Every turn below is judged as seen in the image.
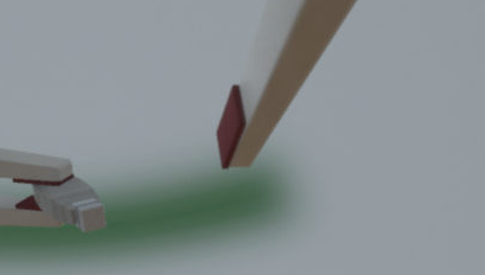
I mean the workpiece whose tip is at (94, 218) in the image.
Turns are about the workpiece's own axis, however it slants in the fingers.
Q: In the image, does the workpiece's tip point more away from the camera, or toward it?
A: Toward

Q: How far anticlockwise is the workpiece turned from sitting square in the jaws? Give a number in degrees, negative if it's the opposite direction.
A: 5
